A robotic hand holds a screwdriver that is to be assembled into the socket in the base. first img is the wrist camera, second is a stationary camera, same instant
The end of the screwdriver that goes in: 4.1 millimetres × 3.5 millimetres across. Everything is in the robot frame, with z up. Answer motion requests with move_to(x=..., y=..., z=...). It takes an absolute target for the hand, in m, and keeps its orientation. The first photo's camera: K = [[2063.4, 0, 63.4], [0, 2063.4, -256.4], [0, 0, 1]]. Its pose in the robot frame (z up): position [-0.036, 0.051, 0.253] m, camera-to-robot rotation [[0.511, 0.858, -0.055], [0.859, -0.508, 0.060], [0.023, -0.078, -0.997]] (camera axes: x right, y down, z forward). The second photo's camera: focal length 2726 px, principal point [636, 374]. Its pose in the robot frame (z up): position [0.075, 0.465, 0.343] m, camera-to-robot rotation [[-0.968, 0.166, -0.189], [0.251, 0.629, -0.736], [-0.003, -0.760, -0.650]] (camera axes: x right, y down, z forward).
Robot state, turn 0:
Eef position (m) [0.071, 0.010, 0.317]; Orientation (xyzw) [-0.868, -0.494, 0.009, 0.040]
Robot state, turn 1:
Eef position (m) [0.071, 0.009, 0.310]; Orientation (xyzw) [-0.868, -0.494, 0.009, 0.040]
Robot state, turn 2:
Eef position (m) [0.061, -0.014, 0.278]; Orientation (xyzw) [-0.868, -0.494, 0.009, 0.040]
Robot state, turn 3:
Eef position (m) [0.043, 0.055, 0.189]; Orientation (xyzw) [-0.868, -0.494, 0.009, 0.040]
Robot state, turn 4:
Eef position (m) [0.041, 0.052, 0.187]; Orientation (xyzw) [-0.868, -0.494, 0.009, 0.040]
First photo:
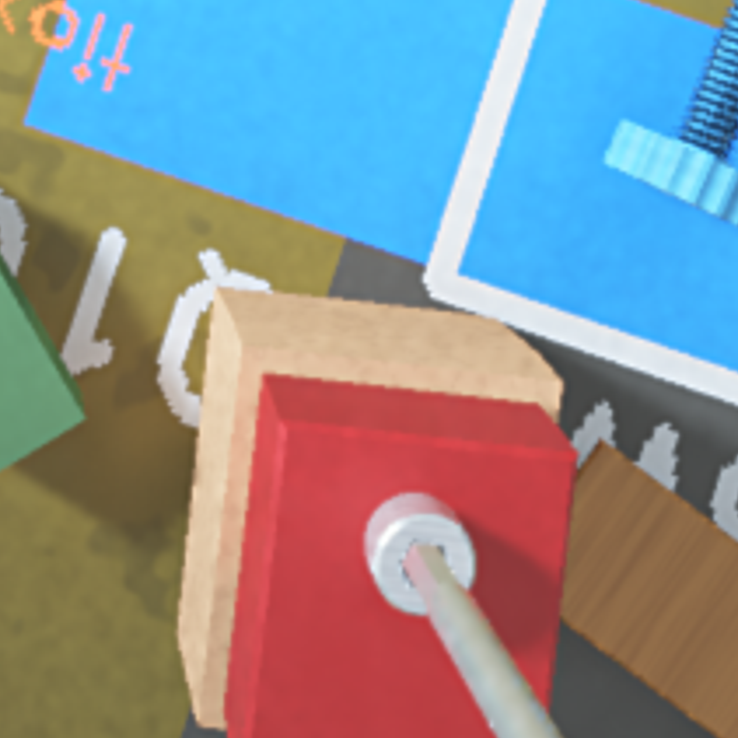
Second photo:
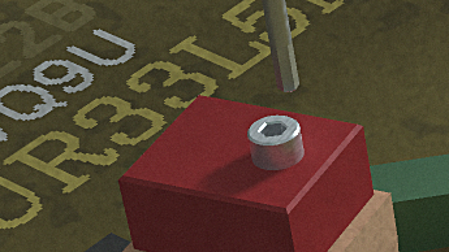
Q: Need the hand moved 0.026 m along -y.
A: move_to(x=0.041, y=0.026, z=0.187)
